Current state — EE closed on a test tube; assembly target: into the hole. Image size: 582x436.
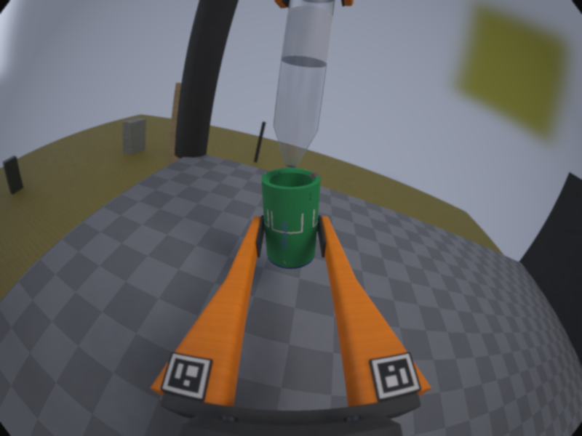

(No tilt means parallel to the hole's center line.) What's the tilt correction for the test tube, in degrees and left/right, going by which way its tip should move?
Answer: 7° right
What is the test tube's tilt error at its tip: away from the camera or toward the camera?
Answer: The tip is off by 5° toward the camera.
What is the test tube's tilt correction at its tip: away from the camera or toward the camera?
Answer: The tip needs 5° away from the camera.
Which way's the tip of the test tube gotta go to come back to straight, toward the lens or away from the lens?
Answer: Away
